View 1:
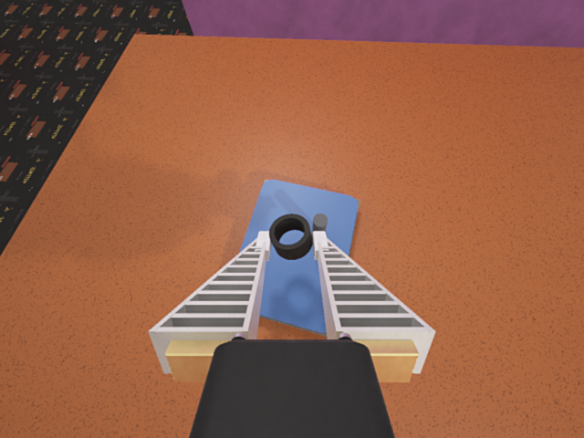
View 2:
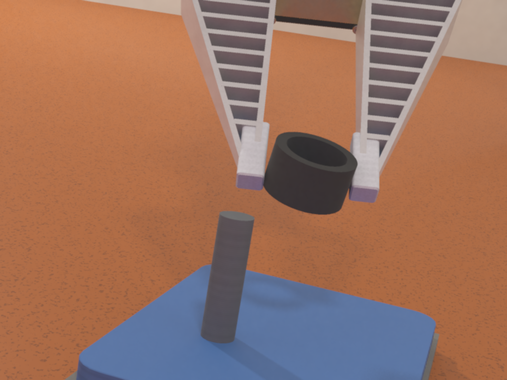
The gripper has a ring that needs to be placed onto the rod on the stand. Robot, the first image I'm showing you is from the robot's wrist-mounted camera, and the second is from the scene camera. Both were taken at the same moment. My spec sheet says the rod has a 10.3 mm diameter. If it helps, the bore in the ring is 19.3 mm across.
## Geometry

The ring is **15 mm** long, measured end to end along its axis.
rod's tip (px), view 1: (320, 220)
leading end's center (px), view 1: (293, 242)
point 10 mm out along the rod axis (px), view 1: (321, 214)
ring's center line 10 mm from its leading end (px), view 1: (290, 234)
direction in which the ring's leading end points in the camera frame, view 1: [0.18, 0.56, 0.81]
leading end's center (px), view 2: (302, 193)
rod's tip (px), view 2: (237, 215)
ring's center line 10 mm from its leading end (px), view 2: (312, 165)
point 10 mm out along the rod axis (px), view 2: (242, 182)
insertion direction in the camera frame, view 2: [-0.16, 0.97, 0.20]
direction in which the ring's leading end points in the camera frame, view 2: [-0.27, 0.86, 0.42]
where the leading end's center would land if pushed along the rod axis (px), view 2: (298, 212)
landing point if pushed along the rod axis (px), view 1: (293, 244)
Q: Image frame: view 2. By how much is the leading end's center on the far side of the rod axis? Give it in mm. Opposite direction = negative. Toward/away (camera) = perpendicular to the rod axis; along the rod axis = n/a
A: 18.5
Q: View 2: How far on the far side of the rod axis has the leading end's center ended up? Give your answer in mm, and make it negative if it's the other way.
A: 18.5
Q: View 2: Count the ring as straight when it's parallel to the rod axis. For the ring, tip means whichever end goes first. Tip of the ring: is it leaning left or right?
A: Left.
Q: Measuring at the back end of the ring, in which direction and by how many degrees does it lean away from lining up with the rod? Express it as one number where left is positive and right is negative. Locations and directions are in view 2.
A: -7.9°
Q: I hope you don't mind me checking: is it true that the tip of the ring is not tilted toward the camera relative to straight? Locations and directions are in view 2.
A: Yes
